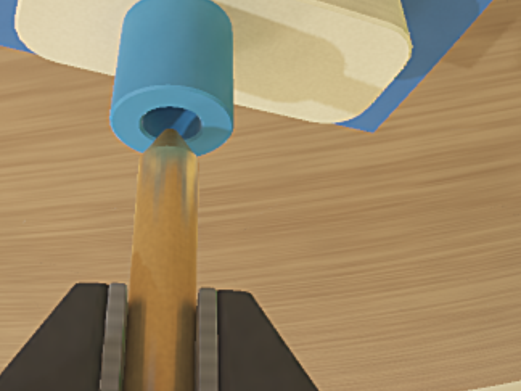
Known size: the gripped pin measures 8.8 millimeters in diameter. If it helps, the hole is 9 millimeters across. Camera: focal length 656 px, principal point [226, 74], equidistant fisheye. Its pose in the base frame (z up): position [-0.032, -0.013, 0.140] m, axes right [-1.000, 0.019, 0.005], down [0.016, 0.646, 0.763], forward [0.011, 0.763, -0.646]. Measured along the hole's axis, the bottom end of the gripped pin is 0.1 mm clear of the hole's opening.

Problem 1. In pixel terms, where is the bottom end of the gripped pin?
[170, 133]

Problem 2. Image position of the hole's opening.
[171, 126]

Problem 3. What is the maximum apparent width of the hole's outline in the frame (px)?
60

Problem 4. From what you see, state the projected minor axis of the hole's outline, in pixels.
35

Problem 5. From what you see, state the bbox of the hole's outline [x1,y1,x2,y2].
[141, 108, 201, 143]

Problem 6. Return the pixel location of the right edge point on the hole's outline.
[201, 128]

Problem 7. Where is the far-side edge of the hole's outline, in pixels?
[170, 143]

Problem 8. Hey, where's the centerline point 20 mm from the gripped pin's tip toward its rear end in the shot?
[164, 254]

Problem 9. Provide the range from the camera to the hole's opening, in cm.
9.8 cm

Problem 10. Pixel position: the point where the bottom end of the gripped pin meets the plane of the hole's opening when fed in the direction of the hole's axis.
[170, 132]

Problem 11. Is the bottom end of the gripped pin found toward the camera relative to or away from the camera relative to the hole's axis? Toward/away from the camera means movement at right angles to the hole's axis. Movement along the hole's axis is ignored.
away

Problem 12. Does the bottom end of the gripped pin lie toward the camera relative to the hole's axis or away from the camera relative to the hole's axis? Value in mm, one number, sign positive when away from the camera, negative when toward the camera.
1.5

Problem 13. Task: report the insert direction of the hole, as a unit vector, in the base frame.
[0.00, 0.00, -1.00]

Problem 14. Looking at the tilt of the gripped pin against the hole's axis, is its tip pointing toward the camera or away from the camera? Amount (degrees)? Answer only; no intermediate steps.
0.0°

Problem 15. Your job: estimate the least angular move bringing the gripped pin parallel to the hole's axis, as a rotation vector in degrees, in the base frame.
[0, 0, 0]

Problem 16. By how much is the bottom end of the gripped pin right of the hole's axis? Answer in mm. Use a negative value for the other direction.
-0.1
